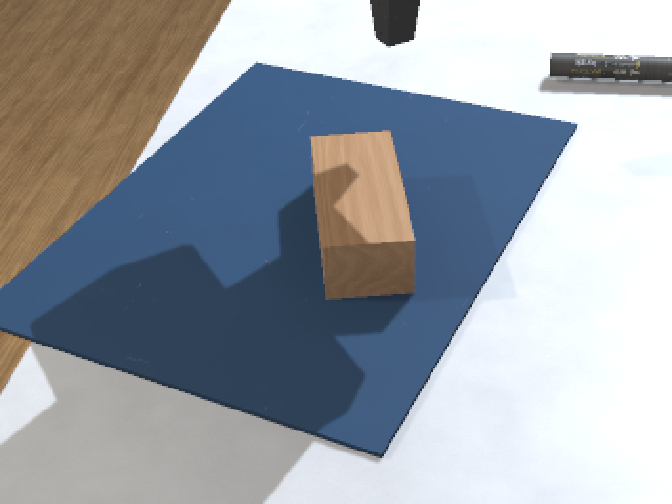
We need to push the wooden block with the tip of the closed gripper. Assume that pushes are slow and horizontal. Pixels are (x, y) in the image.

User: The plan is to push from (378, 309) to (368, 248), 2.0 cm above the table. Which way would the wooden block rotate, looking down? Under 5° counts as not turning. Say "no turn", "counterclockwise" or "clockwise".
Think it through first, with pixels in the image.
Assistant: In the image, it goes mostly up.
The center of mass is at (359, 210). Projected to the push's height, it's at (359, 203).
The push's line passes through the center of mass.
Pushing up, through the center of mass, slides it with almost no turn.
Answer: no turn
